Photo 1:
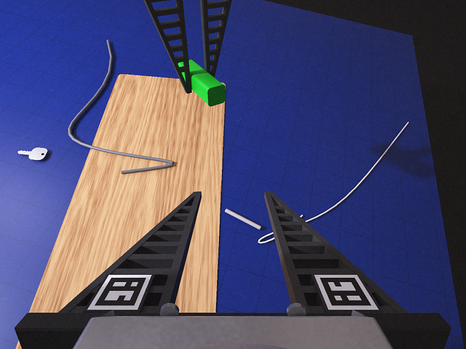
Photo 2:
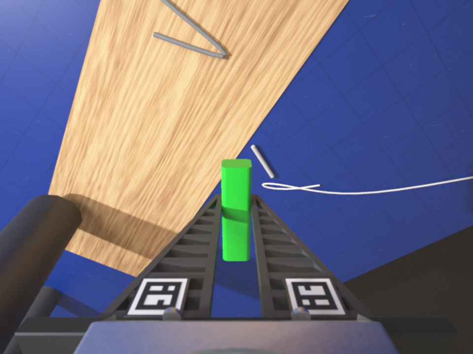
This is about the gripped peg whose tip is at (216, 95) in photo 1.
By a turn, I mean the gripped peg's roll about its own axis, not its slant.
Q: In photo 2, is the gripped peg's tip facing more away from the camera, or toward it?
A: Away
